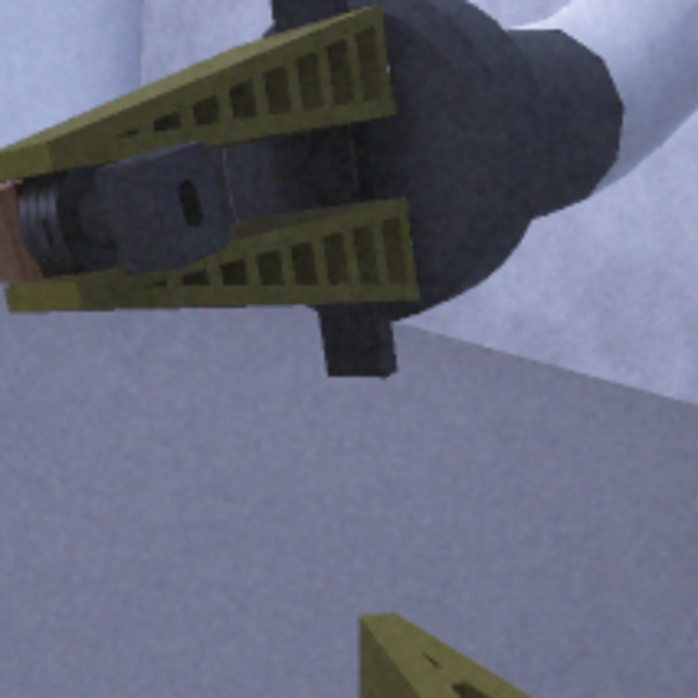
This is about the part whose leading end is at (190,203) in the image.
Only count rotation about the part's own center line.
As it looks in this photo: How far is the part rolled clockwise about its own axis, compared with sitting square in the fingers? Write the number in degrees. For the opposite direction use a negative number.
-7

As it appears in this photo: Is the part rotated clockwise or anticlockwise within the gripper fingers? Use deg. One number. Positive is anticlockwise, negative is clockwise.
7

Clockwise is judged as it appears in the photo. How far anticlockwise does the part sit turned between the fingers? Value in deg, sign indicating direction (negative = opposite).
7
